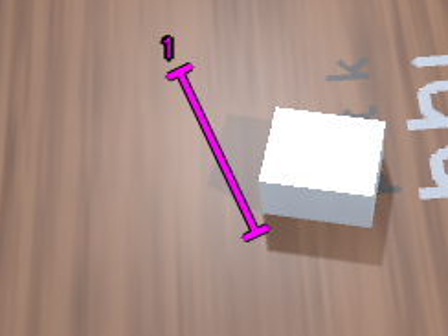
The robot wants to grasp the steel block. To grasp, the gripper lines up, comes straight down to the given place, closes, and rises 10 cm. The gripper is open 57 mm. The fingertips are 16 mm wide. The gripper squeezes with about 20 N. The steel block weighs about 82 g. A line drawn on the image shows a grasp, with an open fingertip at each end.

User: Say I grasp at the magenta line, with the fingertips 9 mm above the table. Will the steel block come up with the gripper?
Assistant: No.
